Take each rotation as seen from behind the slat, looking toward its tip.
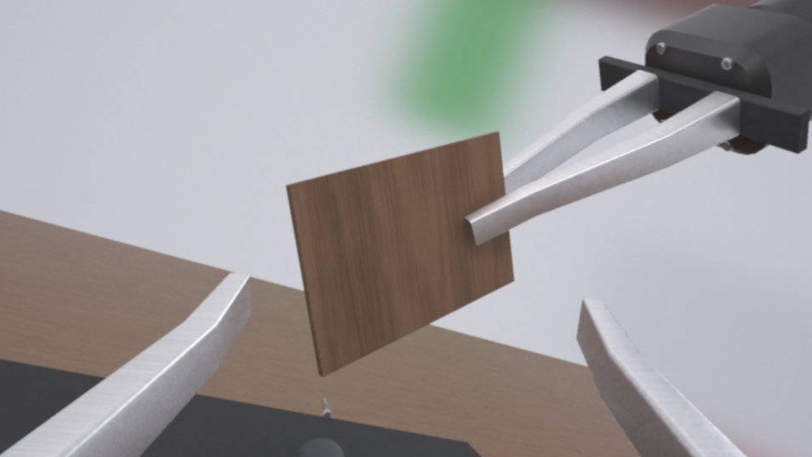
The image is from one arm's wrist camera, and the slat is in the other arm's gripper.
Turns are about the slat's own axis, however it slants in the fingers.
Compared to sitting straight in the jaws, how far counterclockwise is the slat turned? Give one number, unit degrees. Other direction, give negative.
-15

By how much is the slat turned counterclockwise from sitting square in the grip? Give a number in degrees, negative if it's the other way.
-15
